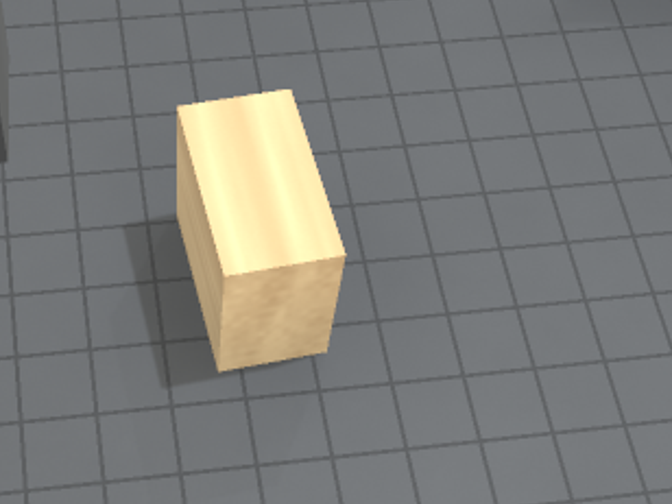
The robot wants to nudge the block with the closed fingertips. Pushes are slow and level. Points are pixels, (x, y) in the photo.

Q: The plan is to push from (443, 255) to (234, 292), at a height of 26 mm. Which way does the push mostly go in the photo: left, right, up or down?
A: left

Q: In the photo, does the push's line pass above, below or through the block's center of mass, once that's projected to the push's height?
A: Below it

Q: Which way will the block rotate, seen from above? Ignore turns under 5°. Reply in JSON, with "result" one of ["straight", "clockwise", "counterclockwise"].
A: {"result": "clockwise"}
